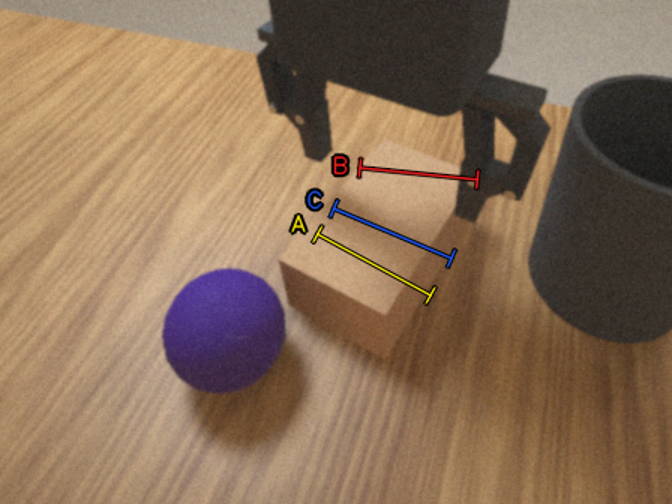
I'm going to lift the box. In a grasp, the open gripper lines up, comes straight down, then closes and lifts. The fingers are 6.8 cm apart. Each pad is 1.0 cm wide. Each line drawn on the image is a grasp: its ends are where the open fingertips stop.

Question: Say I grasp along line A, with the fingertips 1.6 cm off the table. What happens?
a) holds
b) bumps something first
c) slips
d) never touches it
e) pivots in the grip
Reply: a
